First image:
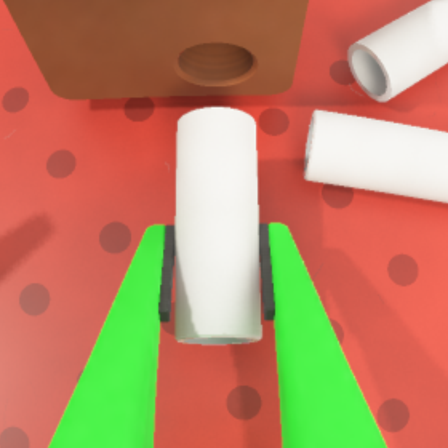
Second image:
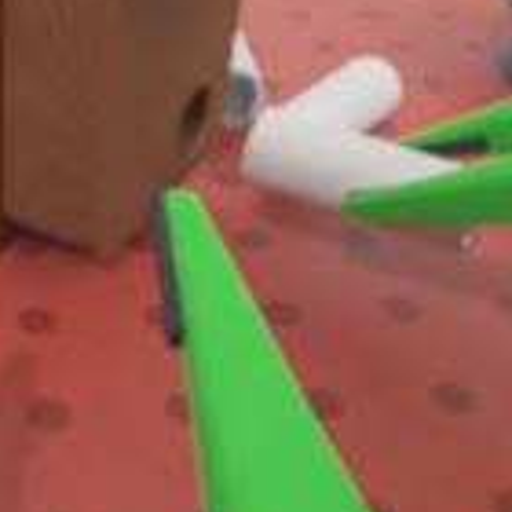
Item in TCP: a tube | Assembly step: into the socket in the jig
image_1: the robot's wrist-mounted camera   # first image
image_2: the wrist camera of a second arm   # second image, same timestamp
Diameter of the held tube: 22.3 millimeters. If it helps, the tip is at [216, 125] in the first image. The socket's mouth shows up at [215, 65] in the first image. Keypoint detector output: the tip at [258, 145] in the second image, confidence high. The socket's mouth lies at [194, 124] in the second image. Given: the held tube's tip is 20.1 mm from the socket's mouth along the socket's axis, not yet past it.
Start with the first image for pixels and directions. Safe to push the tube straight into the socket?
Yes. It's lined up and straight, so guide it straight in.
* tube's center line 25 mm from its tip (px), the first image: [216, 208]
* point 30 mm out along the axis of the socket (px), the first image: [216, 157]
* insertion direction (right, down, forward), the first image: [-0.02, -0.97, 0.26]
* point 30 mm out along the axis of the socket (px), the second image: [291, 156]
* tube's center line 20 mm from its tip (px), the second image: [325, 167]
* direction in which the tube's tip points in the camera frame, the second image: [-0.85, -0.33, 0.42]
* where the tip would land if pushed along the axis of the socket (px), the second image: [194, 124]
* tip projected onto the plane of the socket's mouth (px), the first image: [216, 65]
